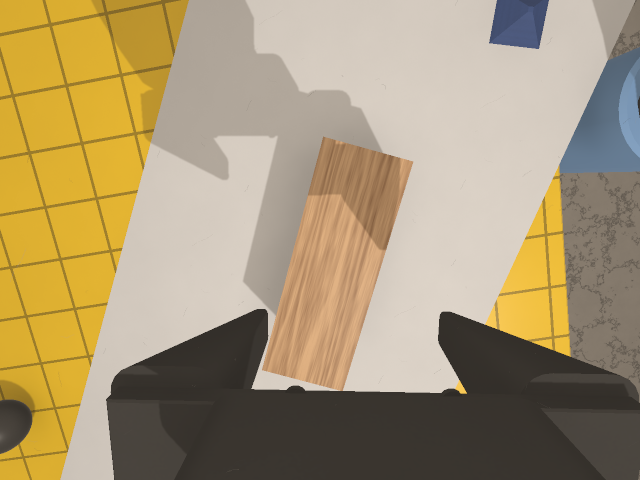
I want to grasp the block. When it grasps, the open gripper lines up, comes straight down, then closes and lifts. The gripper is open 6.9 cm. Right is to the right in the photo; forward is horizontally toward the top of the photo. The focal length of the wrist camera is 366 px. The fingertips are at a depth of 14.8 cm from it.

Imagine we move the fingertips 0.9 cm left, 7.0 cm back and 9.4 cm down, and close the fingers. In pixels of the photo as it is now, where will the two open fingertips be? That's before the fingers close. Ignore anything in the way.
[280, 366] and [380, 368]

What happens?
It slips out as the fingers close.
